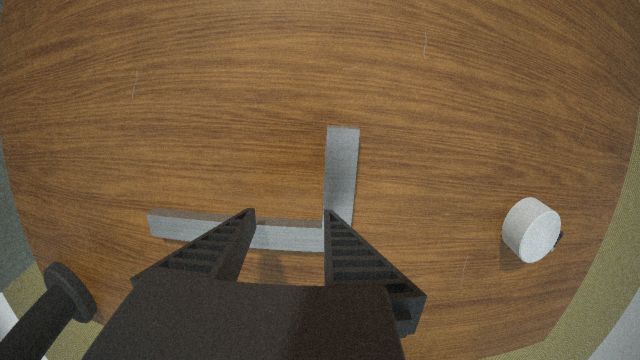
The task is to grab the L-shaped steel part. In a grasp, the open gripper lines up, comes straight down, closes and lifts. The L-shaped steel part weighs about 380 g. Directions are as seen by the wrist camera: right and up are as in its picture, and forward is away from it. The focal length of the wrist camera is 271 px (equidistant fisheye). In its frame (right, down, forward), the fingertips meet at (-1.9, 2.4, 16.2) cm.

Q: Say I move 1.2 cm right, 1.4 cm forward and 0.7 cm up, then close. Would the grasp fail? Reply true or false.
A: true

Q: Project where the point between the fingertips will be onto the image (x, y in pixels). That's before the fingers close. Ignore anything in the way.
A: (310, 205)

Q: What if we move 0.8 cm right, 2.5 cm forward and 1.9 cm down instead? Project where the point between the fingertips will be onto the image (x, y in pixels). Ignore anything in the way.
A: (305, 240)

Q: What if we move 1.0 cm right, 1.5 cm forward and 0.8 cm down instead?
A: (306, 228)

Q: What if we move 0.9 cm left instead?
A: (274, 218)

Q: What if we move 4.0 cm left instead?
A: (226, 217)
